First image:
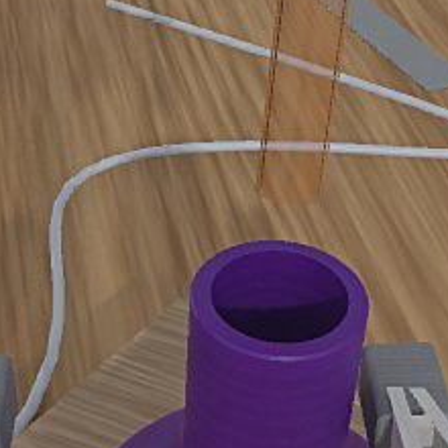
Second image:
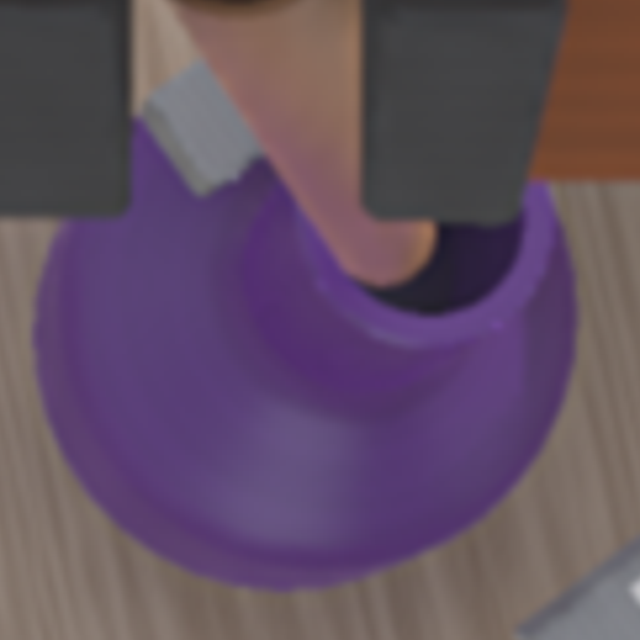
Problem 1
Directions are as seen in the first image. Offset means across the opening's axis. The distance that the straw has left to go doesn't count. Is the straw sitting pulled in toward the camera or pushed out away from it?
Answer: Pushed out away from the camera, 7.7 mm.
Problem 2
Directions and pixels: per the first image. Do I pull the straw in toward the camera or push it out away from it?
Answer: Pull it in toward the camera, 7.7 mm.
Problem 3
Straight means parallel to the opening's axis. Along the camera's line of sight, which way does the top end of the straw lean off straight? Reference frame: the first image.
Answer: Away from the camera
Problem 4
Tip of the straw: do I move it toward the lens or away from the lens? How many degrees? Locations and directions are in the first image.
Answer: Away from the lens, 15°
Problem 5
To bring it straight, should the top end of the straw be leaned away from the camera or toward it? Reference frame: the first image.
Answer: Lean it 15 degrees toward the camera.
